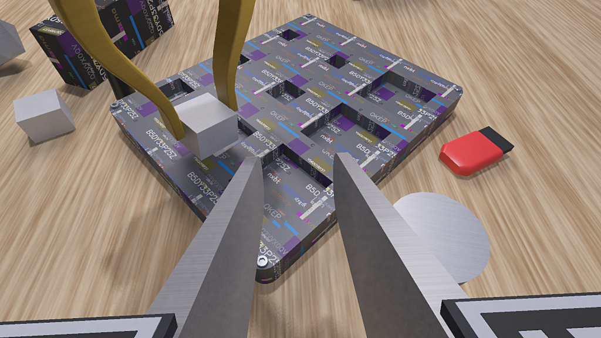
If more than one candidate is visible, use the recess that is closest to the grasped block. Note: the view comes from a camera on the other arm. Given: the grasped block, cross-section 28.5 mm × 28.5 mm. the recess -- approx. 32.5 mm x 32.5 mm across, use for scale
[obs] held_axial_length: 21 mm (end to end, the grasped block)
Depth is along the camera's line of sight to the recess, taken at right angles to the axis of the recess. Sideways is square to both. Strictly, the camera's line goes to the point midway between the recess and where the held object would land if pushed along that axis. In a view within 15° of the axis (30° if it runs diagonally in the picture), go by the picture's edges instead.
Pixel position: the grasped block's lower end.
(206, 138)
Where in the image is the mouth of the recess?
(221, 130)
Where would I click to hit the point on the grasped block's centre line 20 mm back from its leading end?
(203, 113)
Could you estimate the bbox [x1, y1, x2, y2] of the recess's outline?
[188, 108, 254, 155]
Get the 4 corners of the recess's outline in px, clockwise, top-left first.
(188, 129), (226, 108), (254, 130), (215, 155)
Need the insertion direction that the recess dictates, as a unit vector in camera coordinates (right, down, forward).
[-0.02, 0.62, 0.78]
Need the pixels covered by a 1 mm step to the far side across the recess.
1.0
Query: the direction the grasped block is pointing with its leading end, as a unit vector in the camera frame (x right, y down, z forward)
[-0.11, 0.68, 0.72]
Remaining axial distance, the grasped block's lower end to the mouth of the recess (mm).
8.9 mm
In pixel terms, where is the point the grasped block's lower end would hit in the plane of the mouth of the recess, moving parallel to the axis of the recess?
(209, 147)
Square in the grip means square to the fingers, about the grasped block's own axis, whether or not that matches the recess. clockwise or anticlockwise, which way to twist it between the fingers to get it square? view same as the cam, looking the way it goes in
clockwise
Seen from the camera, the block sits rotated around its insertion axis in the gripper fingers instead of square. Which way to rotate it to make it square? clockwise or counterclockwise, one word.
clockwise
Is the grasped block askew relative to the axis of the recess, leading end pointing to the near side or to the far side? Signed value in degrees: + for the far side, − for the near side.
-2
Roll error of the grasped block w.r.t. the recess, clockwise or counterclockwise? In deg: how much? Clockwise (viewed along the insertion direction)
counterclockwise, 3°
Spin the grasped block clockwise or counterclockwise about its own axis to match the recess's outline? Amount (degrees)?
clockwise, 3°
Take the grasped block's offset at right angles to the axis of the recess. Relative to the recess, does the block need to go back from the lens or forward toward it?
Back from the lens, 13.9 mm.
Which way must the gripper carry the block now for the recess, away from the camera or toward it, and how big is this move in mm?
Away from the camera, 13.9 mm.
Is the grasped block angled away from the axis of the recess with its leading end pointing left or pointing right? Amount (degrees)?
left, 7°
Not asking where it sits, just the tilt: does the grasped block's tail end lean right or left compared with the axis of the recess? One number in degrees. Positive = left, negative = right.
-7
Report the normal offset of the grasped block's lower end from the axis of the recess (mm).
17.4 mm
